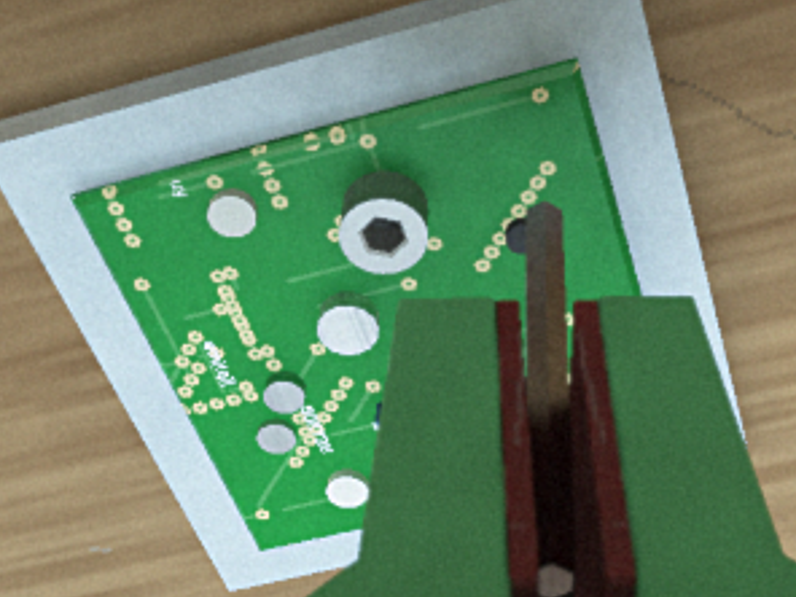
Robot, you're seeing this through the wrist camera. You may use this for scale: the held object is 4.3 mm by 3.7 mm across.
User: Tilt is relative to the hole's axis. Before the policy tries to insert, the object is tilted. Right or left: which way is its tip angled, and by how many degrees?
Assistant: Right, 2.5 degrees

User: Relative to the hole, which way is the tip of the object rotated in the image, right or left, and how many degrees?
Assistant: Right, 2.5 degrees

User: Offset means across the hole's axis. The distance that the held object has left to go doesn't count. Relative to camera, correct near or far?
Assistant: Far

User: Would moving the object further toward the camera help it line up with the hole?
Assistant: No

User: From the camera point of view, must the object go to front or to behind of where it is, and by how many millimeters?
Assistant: To behind, 8.9 mm

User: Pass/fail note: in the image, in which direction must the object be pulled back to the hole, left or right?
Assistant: Left

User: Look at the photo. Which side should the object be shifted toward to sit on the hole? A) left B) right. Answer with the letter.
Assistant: A

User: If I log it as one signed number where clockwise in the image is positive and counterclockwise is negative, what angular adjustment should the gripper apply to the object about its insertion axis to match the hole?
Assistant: -16.2°

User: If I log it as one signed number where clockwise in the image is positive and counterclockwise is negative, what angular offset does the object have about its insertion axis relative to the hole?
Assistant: 16.2°
